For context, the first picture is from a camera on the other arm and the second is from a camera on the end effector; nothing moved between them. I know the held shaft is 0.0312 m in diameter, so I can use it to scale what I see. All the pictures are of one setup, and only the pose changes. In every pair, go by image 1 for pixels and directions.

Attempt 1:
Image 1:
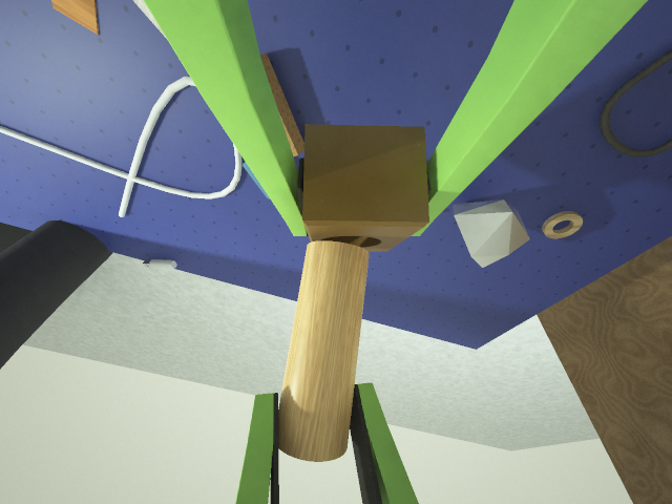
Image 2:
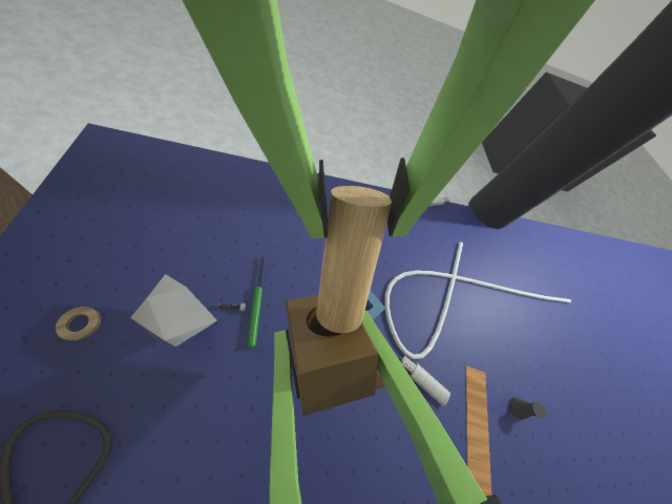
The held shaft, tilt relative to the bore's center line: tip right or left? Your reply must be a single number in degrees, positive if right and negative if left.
7.5
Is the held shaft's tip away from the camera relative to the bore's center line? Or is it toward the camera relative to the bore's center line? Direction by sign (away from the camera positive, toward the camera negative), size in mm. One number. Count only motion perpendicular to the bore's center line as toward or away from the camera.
-3.7
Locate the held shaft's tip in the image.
(338, 250)
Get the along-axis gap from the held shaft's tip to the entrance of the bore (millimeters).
4.7 mm

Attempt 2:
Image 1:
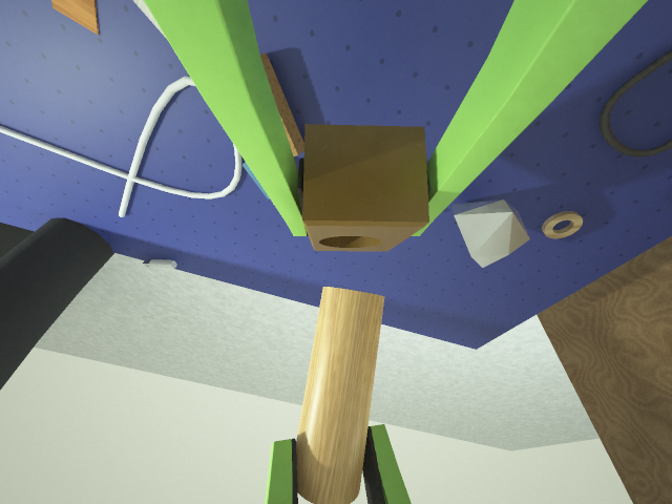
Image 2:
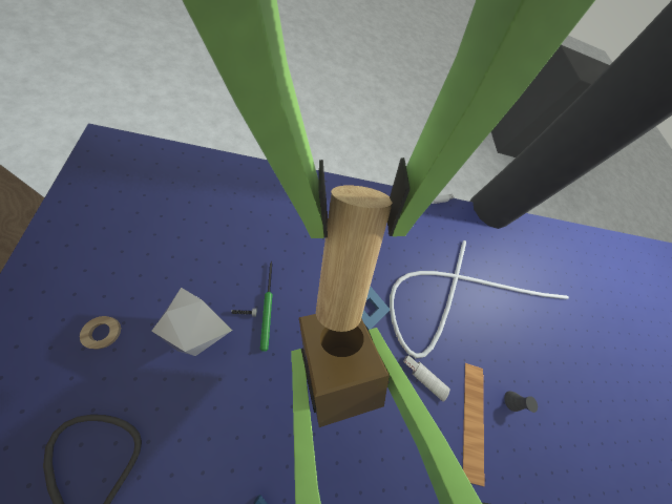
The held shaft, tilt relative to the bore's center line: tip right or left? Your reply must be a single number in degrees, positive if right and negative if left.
8.9
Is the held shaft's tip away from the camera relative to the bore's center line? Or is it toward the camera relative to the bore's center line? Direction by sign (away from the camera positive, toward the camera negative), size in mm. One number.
1.0
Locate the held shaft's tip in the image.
(353, 291)
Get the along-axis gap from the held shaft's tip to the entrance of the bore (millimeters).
25.1 mm

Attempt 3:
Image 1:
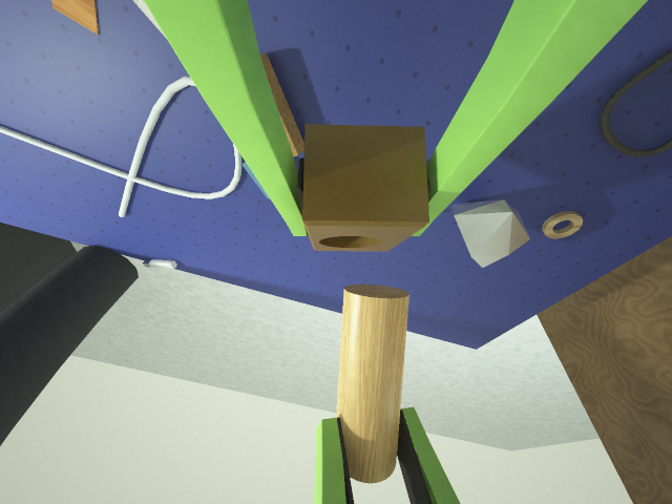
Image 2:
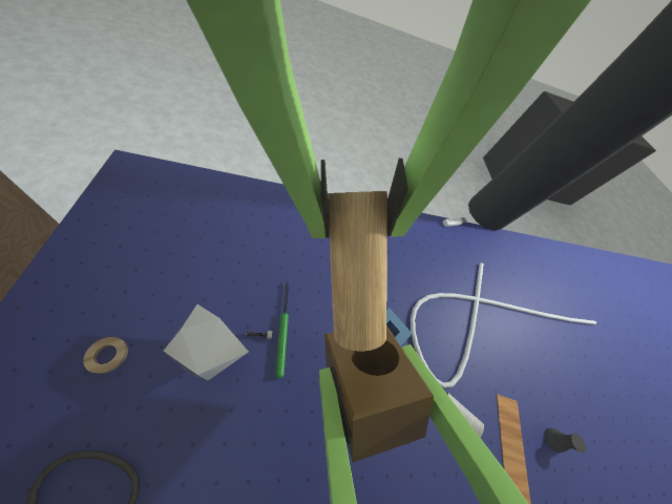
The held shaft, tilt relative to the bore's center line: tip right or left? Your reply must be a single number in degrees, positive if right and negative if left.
4.3
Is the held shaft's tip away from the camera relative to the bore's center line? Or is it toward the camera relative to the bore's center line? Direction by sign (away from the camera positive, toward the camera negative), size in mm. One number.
-2.7
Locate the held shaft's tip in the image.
(376, 290)
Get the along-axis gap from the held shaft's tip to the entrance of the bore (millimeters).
24.4 mm

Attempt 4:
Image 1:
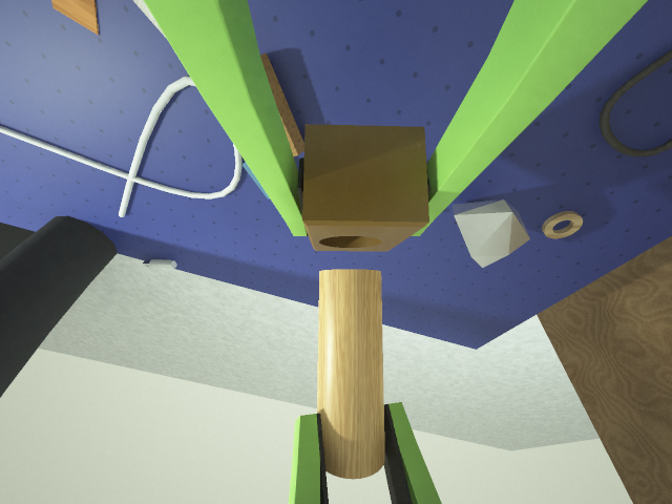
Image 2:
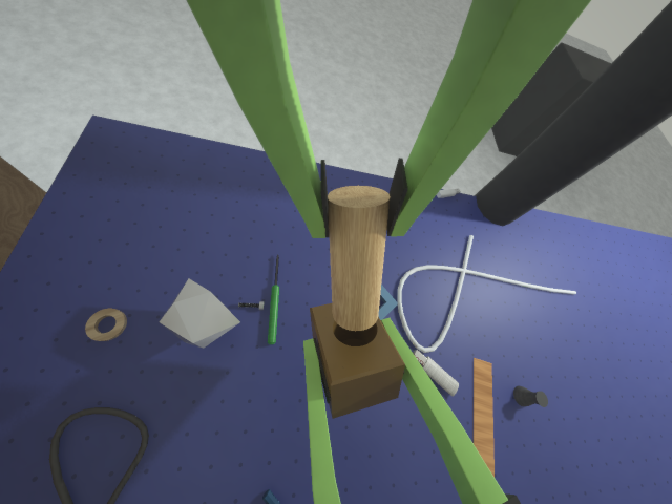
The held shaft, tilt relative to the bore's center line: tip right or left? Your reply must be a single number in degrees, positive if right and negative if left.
0.0
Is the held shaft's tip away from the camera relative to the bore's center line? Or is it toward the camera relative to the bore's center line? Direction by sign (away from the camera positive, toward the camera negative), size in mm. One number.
0.0
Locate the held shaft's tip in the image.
(350, 271)
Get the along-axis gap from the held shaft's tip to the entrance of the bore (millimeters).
15.0 mm
